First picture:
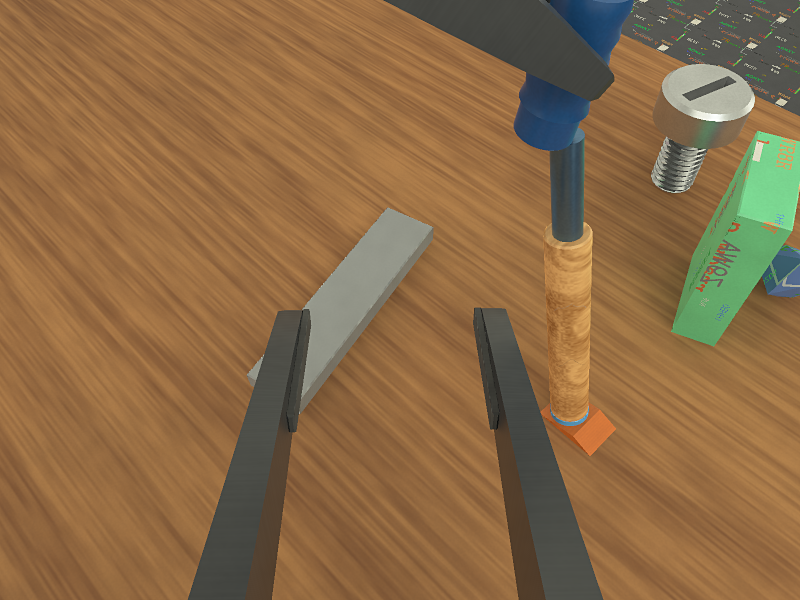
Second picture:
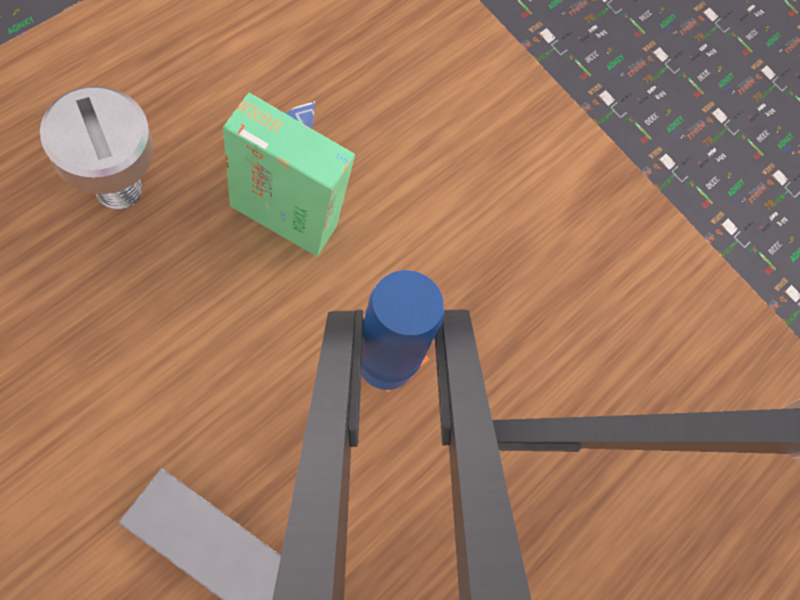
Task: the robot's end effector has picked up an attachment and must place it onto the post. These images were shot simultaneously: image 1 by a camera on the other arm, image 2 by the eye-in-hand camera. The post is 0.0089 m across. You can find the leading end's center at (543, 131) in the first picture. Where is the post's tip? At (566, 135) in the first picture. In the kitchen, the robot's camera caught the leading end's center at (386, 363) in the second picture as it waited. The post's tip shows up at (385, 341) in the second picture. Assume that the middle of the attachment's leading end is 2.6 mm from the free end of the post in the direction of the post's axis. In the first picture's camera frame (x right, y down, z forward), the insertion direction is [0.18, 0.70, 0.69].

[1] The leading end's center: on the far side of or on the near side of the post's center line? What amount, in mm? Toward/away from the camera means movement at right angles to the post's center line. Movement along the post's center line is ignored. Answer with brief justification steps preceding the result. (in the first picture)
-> Leading end at (543, 131), post at (566, 135)
Gap along the axis ≈ 2.6 mm
Pushed straight on, it lands at (543, 140)
Its miss has a component of 2.9 px to the near side
Scale that way ≈ 2.13 px/mm
Offset = 2.9 / 2.13 = 1.4 mm
Answer: Near side, 1.4 mm
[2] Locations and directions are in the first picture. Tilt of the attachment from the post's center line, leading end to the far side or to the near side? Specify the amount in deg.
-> Far side, 5 degrees
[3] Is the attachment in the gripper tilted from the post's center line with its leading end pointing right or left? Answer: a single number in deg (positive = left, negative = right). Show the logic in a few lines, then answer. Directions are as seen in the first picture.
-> Leading end at (543, 131)
30 mm back along its center line: (583, 21)
If it were straight, that would be at (538, 14)
The difference has a component of 44.5 px right
At about 4.68 px/mm, that's 44.5 / 4.68 = 9.5 mm
Its tail end leans asin(9.5 / 30) = 18° that way, so its leading end points left
Answer: 18
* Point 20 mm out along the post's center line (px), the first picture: (566, 61)
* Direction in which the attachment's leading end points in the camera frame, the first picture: [-0.13, 0.61, 0.78]
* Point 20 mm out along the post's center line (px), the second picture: (384, 334)
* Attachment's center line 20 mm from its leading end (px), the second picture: (396, 334)
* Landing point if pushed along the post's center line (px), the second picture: (386, 363)
